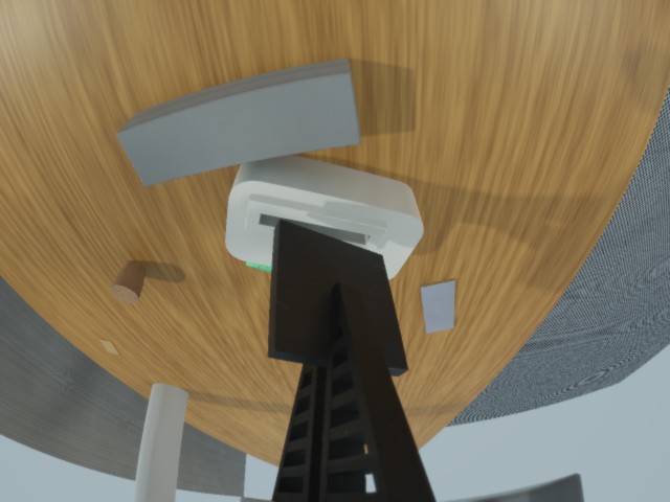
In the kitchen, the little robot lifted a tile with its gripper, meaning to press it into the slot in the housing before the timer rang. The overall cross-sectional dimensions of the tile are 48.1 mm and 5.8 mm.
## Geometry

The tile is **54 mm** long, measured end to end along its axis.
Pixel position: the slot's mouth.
(315, 229)
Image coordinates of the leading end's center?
(331, 242)
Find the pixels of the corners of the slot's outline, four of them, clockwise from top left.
(260, 213), (370, 235), (365, 245), (258, 224)
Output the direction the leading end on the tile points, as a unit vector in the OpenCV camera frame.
[-0.08, -0.72, 0.69]
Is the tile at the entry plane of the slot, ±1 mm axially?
no
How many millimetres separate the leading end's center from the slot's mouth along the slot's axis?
8.3 mm
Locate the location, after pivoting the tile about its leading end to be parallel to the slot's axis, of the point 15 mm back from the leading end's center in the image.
(331, 270)
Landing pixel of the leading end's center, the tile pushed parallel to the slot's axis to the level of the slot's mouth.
(331, 228)
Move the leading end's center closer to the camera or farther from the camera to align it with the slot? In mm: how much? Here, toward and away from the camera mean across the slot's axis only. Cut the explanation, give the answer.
1.0 mm farther
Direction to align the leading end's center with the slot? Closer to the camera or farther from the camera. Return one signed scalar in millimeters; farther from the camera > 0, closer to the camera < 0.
1.0
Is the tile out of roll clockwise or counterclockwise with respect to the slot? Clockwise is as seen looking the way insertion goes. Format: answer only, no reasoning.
clockwise
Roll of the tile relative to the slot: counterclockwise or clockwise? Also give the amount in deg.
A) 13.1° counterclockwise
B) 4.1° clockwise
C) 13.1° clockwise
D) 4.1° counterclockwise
C
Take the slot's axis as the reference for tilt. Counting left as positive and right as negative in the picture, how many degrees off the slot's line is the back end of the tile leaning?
-3.6°
